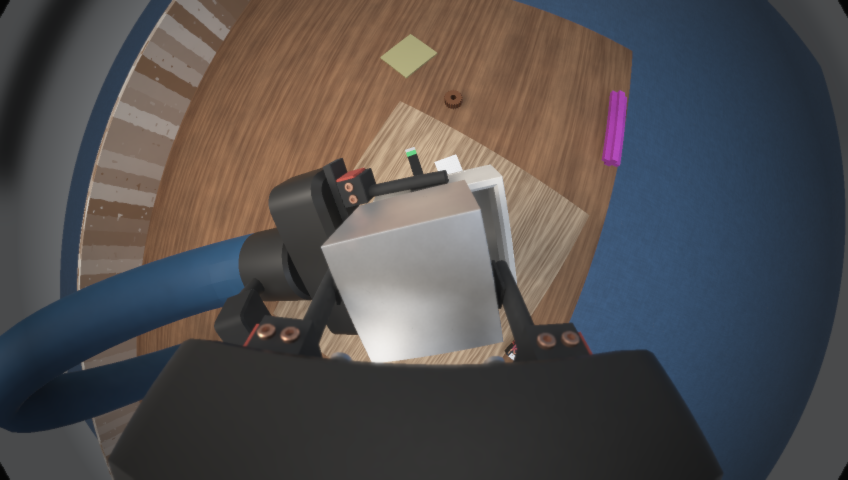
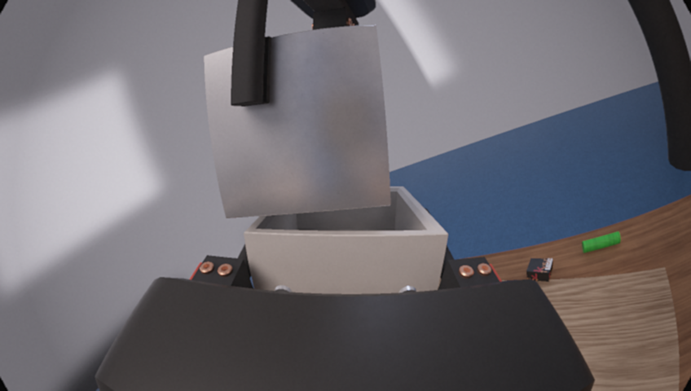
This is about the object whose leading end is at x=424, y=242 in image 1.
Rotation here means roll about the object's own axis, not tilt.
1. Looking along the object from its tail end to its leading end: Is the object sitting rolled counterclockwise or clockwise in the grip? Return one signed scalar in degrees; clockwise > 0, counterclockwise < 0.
-16

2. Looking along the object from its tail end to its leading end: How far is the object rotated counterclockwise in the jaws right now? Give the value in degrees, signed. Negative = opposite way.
16

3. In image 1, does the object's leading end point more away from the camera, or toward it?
Away
